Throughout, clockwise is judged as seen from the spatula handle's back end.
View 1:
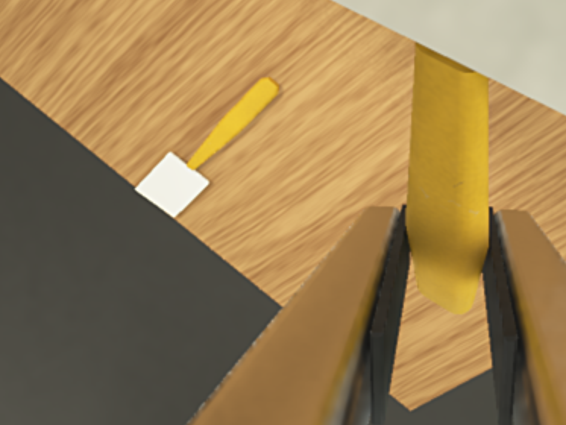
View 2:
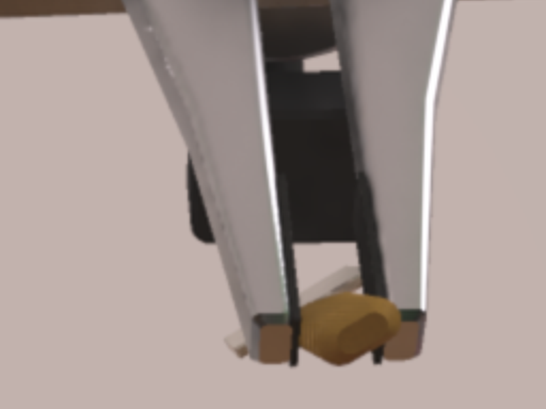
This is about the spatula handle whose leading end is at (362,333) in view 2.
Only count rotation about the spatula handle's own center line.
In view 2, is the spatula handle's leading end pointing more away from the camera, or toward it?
Toward
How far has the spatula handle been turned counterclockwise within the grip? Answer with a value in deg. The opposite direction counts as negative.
-30
